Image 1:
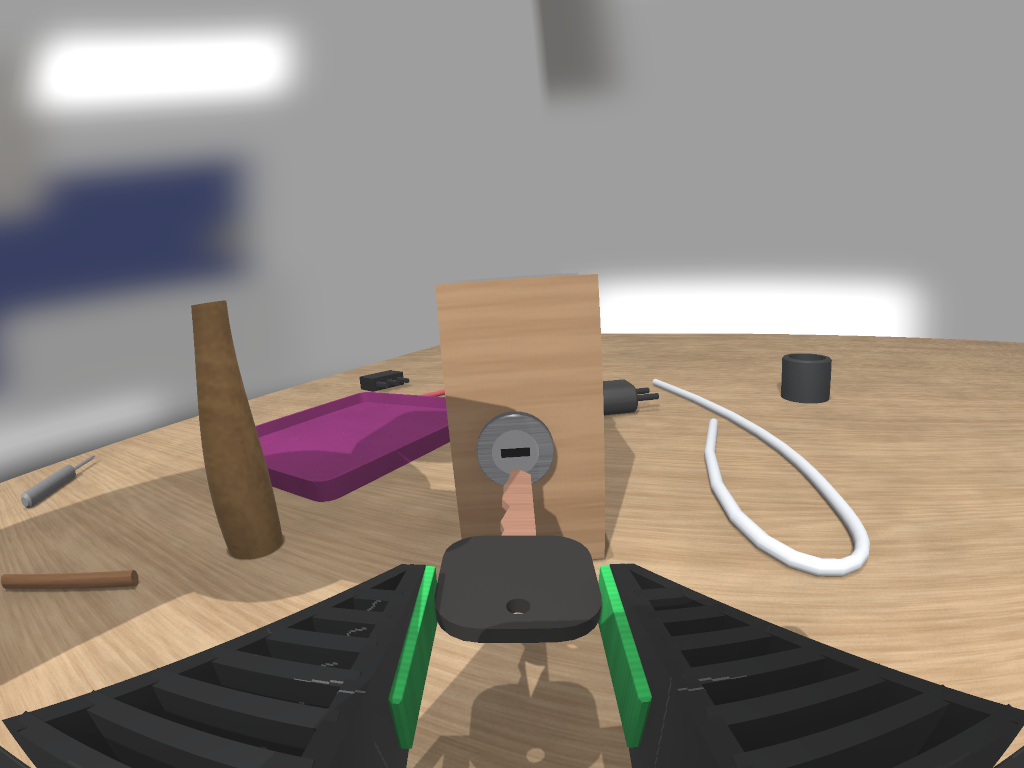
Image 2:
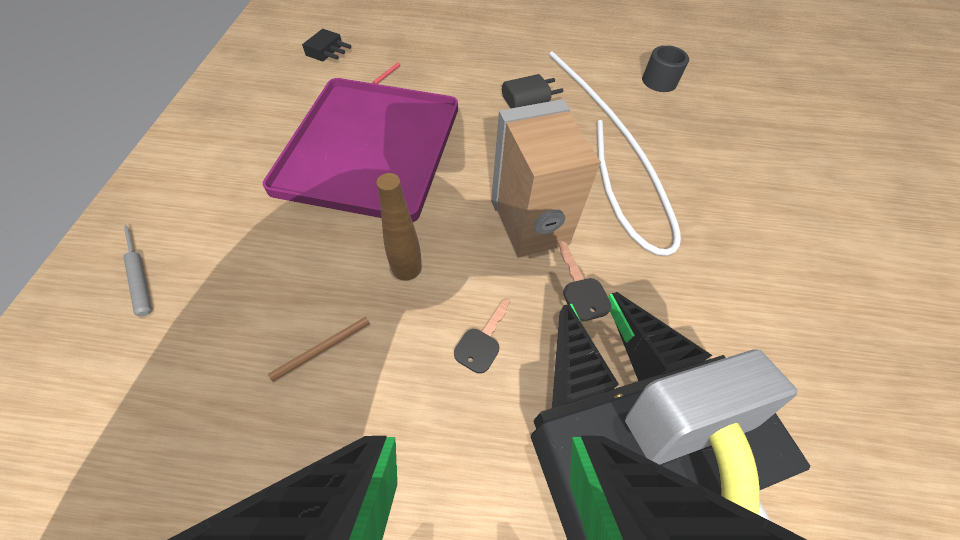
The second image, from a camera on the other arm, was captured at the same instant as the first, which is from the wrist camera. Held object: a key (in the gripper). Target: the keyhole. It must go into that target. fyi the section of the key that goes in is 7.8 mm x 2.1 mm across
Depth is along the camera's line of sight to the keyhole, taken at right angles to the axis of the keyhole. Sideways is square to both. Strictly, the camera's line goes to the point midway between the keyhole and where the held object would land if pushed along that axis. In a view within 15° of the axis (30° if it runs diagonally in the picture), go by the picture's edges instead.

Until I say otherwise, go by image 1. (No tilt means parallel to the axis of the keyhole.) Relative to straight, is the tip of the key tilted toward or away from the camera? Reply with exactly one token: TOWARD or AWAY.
TOWARD
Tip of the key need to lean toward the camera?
No
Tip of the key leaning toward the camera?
Yes
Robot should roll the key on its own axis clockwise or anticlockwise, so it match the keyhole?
anticlockwise
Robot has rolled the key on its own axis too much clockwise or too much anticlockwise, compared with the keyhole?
clockwise
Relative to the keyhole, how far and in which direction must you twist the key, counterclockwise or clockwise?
Twist it 4° counterclockwise.
